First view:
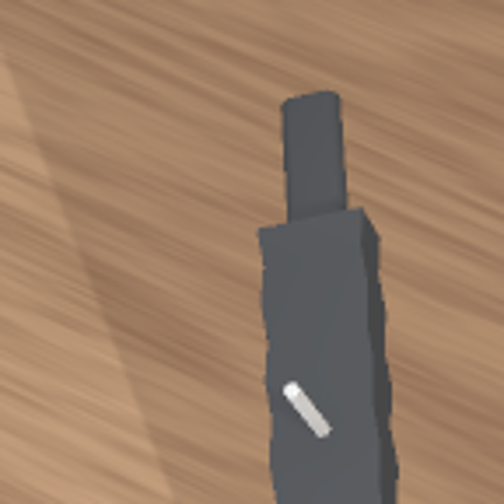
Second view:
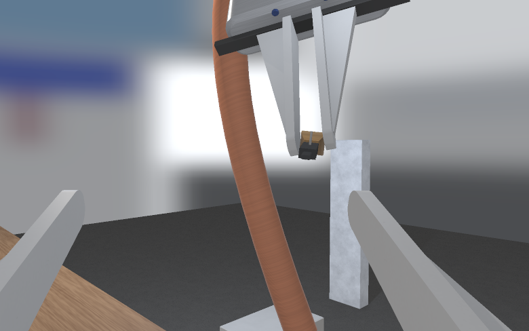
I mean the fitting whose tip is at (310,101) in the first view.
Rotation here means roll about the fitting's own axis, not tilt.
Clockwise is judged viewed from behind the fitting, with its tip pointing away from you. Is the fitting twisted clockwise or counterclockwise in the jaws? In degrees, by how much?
counterclockwise, 17°
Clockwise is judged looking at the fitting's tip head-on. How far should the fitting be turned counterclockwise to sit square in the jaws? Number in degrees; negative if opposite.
17
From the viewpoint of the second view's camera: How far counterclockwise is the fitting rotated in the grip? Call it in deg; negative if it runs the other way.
-17
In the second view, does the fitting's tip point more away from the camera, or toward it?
toward
